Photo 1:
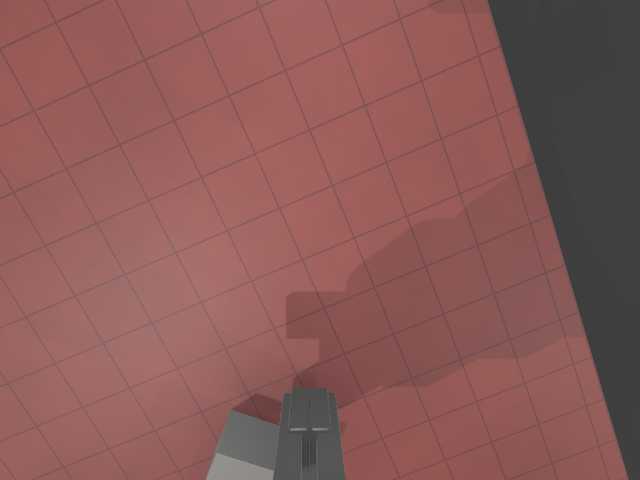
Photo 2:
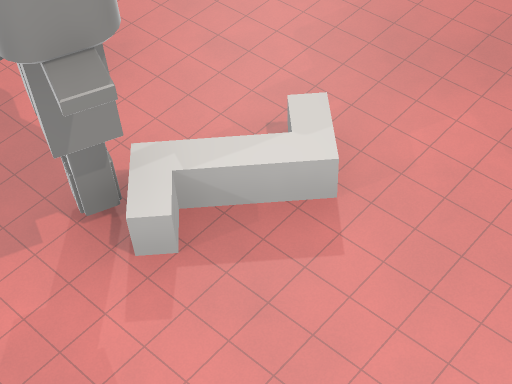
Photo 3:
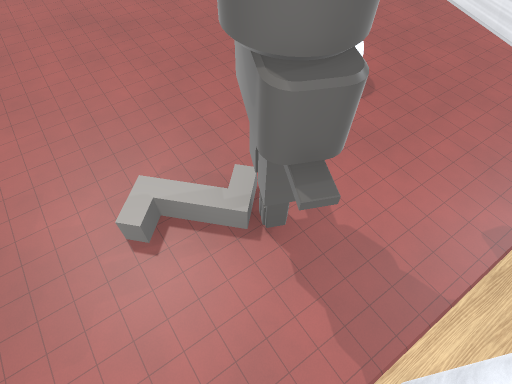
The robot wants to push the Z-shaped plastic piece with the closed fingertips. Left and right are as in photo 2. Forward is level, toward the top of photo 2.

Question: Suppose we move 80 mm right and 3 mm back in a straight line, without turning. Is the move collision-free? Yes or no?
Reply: No
